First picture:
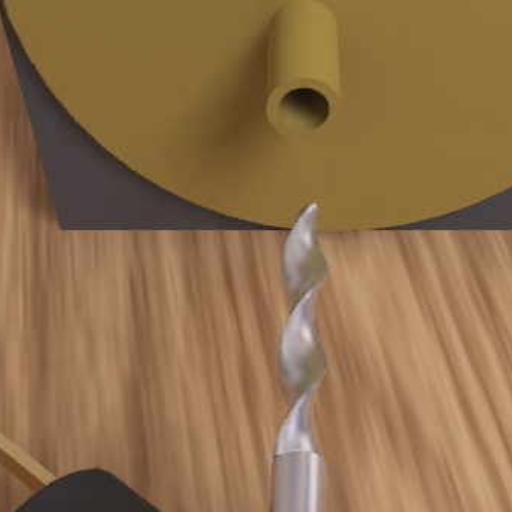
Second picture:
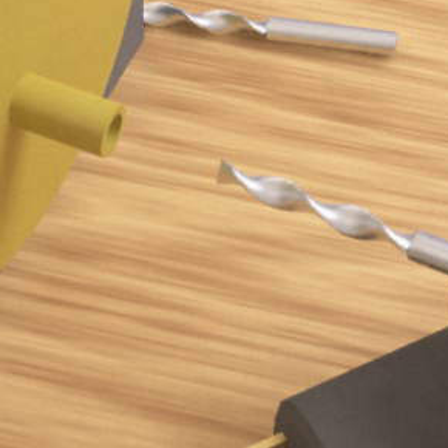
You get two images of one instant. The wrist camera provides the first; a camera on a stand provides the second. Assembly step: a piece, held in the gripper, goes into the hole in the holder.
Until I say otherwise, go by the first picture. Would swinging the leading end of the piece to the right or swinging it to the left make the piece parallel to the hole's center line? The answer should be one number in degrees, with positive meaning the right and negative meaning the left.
-2
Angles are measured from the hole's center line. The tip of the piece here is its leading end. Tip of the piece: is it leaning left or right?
Right.
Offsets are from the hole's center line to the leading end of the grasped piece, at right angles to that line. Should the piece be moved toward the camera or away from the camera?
toward the camera
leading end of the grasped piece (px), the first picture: (306, 218)
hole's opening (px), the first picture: (303, 109)
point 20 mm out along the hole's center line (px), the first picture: (304, 222)
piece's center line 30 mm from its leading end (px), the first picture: (299, 441)
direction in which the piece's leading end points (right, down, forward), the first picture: [0.03, -0.81, 0.58]
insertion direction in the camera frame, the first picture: [0.00, -0.81, 0.59]
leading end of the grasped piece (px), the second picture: (220, 170)
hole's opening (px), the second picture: (113, 131)
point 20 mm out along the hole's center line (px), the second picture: (226, 171)
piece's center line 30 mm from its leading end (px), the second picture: (397, 238)
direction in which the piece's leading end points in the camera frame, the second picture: [-0.89, -0.33, 0.31]
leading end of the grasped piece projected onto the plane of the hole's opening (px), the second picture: (114, 133)
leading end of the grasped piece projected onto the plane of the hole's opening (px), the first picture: (305, 114)
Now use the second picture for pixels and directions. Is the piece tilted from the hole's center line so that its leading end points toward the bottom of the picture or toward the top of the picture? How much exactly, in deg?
up, 1°
